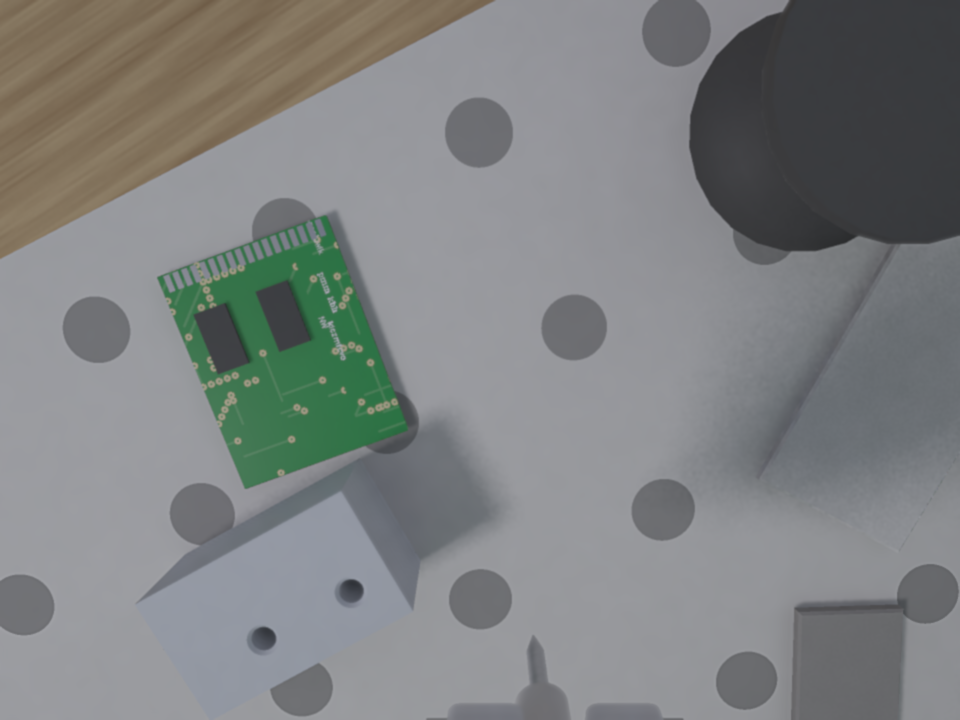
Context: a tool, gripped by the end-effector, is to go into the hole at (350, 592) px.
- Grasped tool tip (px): [533, 636]
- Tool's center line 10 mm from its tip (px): [537, 673]
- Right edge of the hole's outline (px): [363, 593]
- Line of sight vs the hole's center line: 25°
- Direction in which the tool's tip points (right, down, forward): [0.00, -0.25, 0.97]
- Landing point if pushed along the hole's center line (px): [527, 606]
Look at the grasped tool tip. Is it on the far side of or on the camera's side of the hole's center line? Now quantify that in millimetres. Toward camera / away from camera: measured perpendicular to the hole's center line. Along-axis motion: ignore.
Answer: 0.5 mm to the far side
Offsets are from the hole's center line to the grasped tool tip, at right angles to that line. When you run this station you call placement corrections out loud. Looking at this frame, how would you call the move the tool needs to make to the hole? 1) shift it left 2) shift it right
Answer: 1
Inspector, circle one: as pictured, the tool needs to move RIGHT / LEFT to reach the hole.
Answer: Left
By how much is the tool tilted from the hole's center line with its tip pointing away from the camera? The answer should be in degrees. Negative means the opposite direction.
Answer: -7
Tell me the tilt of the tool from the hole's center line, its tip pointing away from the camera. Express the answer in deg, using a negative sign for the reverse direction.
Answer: -7
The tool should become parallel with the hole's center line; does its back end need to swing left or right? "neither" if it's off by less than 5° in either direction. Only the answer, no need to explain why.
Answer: neither
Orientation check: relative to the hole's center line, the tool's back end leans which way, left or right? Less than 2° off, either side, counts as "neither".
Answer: neither
